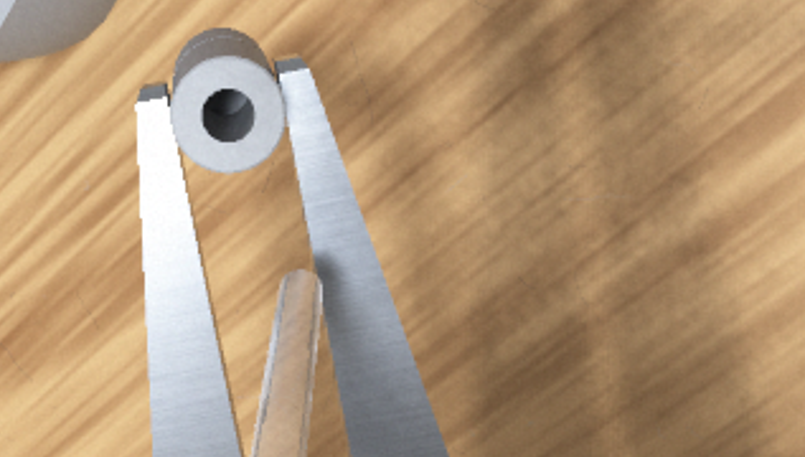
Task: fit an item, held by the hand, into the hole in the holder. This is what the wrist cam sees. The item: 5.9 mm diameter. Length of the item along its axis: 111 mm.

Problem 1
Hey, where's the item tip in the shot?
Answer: [301, 290]

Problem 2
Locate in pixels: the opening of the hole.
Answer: [228, 115]

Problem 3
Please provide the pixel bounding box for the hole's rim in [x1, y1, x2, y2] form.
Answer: [201, 88, 255, 142]

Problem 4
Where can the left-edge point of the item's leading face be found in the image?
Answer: [279, 289]

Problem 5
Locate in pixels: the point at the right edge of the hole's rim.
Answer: [255, 115]

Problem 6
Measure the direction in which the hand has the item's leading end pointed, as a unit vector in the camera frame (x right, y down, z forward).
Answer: [0.09, -0.43, 0.90]

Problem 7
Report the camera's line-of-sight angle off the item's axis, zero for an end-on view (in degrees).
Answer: 22 deg

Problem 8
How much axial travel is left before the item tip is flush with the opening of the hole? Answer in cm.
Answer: Hard to tell when looking along the axis: about 1.00 to 3.40 cm. A side view would help.

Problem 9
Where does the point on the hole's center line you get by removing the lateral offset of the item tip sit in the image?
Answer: [231, 133]

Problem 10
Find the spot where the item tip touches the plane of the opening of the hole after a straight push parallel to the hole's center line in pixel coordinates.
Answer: [293, 261]

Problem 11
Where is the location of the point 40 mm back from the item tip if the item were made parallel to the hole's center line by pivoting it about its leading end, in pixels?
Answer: [324, 374]

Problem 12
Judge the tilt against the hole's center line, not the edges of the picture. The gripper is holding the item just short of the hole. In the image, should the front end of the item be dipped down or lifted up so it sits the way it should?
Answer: down

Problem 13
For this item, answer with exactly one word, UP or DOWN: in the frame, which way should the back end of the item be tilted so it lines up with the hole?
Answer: UP

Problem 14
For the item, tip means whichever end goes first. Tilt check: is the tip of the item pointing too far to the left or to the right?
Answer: right

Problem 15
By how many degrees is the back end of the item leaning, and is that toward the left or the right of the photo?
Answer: 6°, toward the left.

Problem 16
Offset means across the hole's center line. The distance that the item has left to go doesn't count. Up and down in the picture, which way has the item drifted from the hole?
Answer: Down

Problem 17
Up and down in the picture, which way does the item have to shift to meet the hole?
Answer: Up

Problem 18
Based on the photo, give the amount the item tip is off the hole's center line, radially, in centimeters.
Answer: 2.29 cm
